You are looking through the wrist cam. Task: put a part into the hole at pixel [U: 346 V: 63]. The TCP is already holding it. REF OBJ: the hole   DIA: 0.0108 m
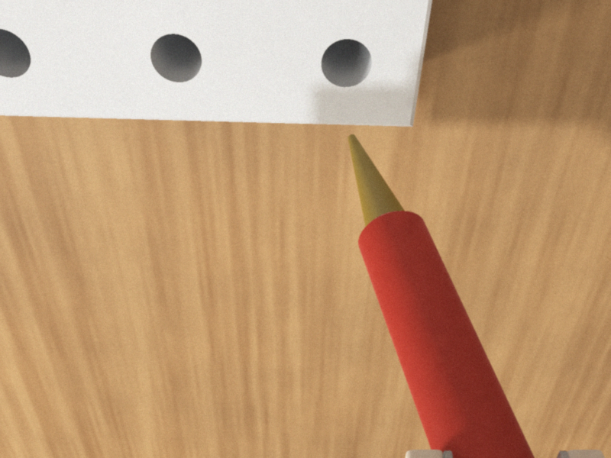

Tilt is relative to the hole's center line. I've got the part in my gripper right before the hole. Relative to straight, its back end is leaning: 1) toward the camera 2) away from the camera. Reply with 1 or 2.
2

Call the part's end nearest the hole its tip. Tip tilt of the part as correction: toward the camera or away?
As correction, the tip should be tilted 11° away from the camera.

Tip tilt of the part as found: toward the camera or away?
As found, the tip is tilted 11° toward the camera.

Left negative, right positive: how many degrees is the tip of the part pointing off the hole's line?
-10°

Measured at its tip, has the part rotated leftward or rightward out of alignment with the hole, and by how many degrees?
Leftward, 10°

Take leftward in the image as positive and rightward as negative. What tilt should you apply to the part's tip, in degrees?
-10°

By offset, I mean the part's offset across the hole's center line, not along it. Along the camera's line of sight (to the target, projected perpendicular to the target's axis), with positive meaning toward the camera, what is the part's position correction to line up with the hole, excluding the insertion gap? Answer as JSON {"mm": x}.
{"mm": 14.0}

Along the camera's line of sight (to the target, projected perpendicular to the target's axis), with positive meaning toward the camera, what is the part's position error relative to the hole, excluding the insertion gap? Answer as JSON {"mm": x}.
{"mm": -14.0}

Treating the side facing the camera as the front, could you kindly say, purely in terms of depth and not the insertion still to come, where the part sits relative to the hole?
Behind it
